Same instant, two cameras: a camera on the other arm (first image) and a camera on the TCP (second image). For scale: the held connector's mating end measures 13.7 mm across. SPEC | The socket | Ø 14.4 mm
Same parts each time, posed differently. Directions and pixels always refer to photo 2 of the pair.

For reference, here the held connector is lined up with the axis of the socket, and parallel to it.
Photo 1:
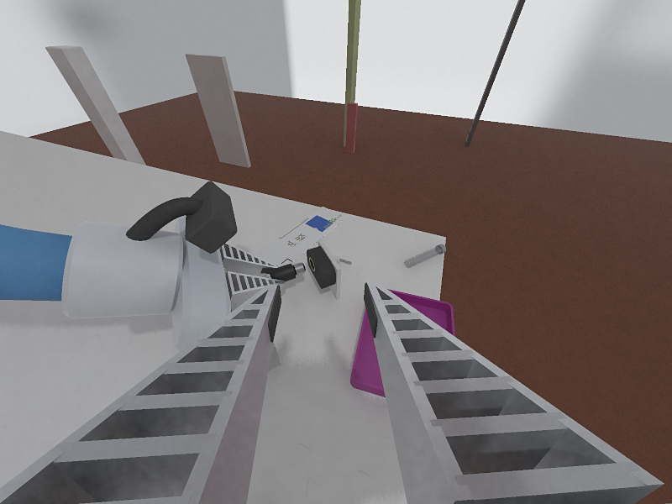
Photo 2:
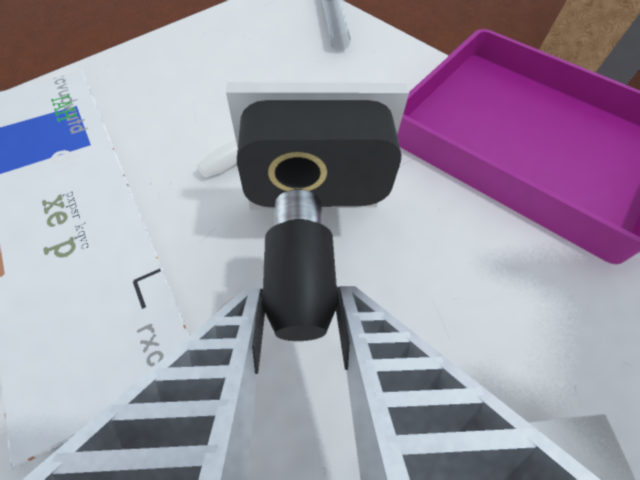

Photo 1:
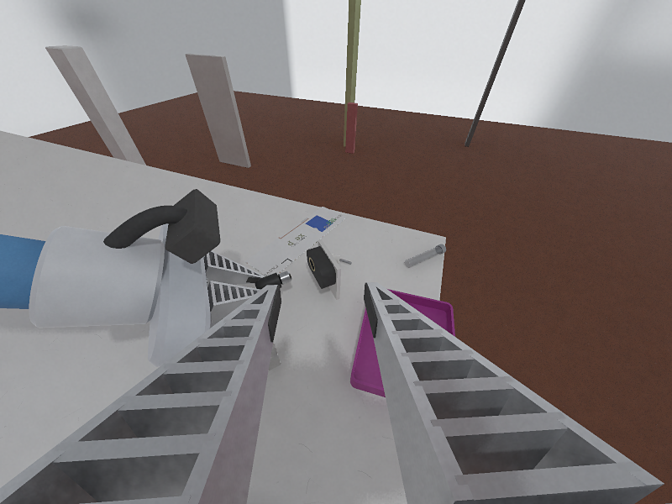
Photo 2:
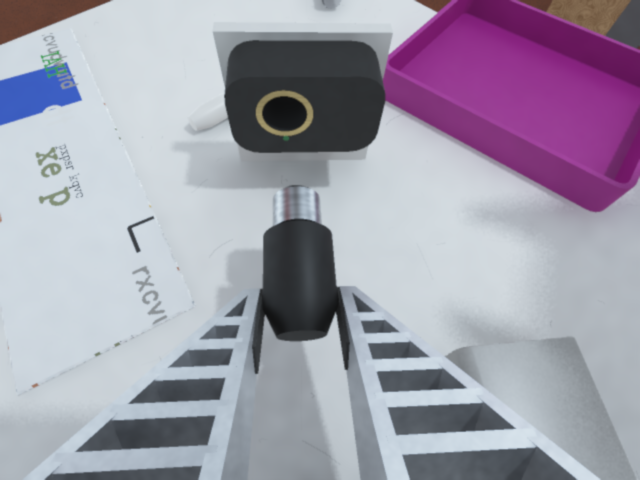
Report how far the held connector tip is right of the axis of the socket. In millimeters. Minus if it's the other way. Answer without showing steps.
3.0

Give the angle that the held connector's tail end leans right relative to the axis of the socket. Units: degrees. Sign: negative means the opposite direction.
1

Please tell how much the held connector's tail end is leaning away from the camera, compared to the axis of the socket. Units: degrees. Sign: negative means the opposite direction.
3
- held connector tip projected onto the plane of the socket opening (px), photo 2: (294, 122)
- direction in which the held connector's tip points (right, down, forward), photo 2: [-0.06, -0.89, 0.44]
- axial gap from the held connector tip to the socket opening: 28.8 mm

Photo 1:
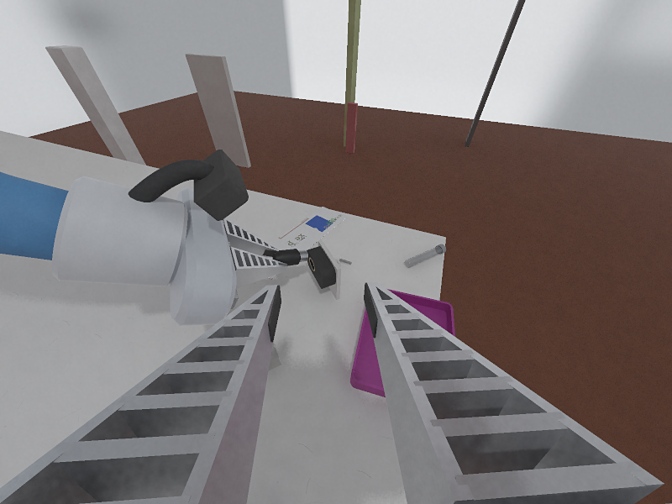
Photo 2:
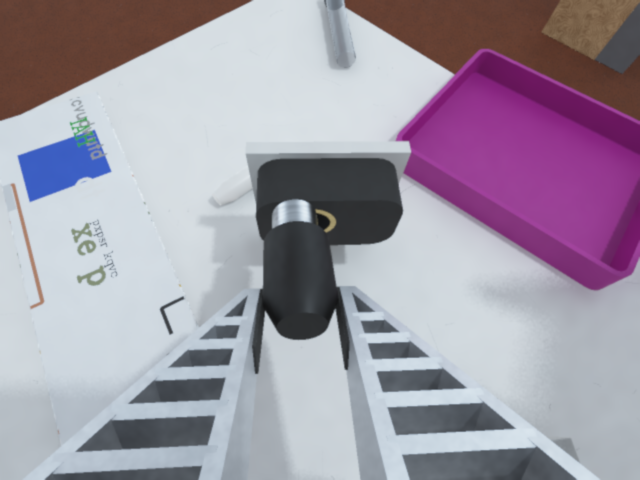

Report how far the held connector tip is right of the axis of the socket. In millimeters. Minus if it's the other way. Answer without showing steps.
-5.0

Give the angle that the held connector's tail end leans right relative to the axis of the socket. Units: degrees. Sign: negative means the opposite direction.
3

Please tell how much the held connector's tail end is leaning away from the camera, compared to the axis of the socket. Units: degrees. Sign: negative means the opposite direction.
-16
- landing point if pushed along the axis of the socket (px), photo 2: (294, 203)
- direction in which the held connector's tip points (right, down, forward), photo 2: [-0.10, -0.72, 0.69]
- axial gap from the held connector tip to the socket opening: 3.2 mm

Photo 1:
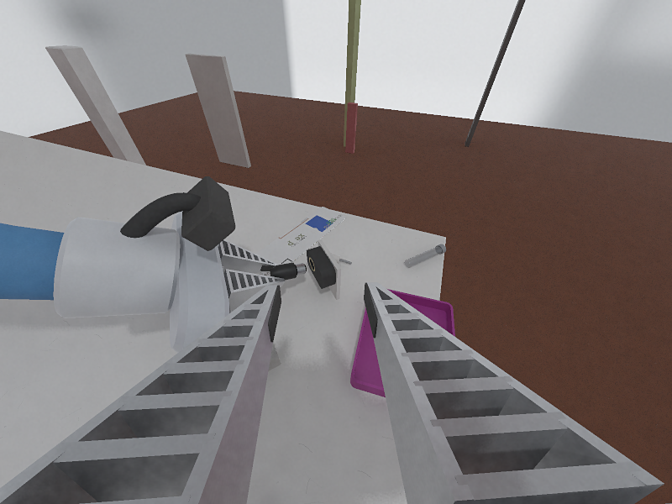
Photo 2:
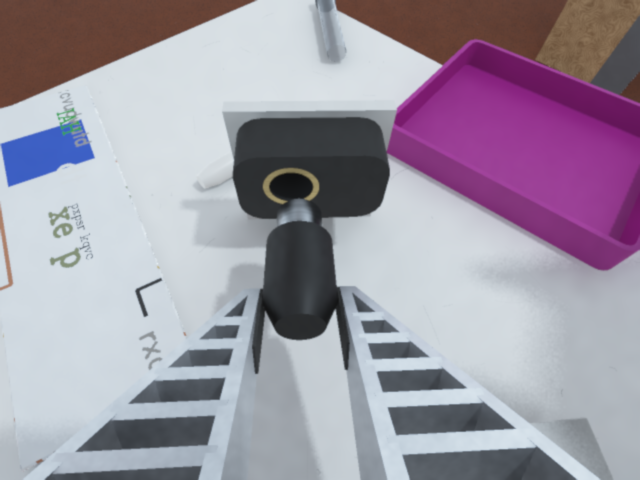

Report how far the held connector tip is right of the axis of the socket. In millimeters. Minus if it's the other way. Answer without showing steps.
2.4

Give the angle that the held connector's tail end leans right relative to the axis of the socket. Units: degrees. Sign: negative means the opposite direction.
-1

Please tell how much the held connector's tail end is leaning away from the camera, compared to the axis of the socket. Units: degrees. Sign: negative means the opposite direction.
-11
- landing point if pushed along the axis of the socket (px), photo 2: (298, 186)
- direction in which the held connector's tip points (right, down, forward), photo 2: [-0.05, -0.73, 0.68]
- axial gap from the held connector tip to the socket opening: 9.9 mm
